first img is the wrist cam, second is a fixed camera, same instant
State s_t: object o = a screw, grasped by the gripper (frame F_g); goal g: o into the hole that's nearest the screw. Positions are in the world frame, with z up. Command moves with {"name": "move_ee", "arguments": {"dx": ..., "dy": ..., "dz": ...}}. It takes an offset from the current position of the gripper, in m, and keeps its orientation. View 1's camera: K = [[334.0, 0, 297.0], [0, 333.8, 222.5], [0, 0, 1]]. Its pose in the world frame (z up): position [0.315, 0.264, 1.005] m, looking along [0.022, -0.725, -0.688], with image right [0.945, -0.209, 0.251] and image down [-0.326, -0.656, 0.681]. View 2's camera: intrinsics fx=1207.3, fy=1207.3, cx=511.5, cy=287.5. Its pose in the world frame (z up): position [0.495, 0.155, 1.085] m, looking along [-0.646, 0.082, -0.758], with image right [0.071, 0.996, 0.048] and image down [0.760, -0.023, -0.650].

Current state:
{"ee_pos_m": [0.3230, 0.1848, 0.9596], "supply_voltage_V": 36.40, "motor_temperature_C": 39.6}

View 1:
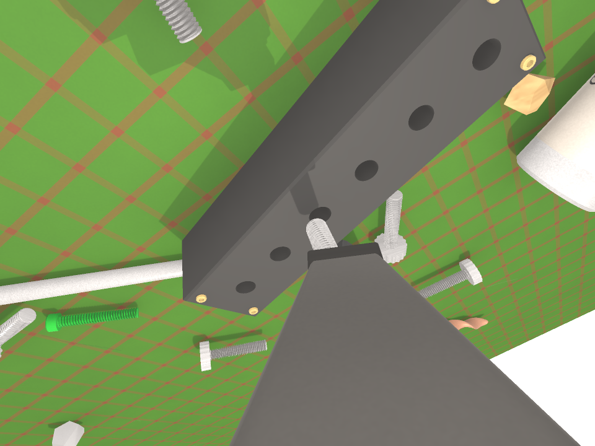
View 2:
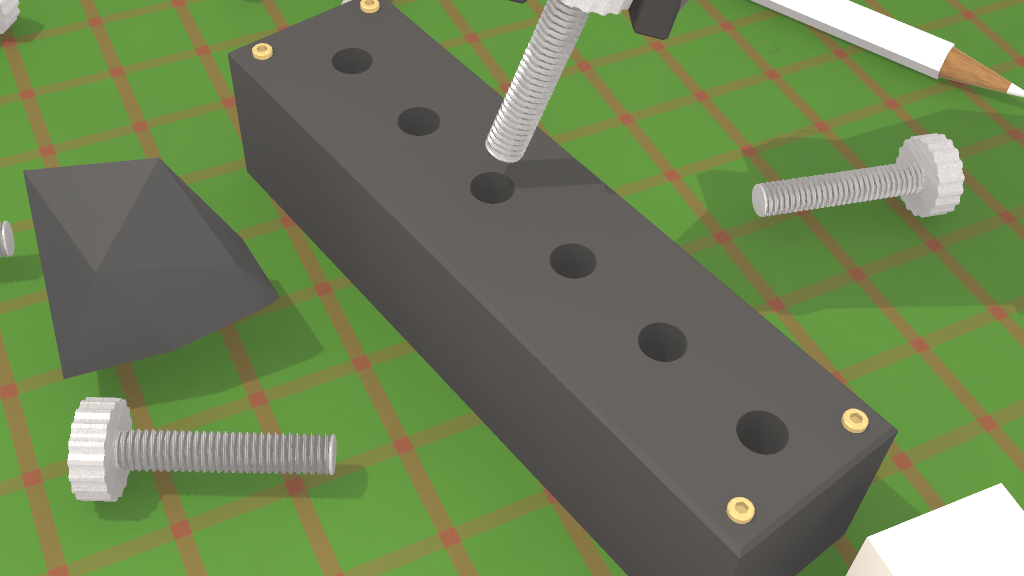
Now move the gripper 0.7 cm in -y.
{"name": "move_ee", "arguments": {"dx": 0.0000, "dy": -0.0070, "dz": 0.0000}}
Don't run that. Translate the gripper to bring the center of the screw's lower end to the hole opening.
{"name": "move_ee", "arguments": {"dx": 0.0033, "dy": -0.0022, "dz": -0.0071}}
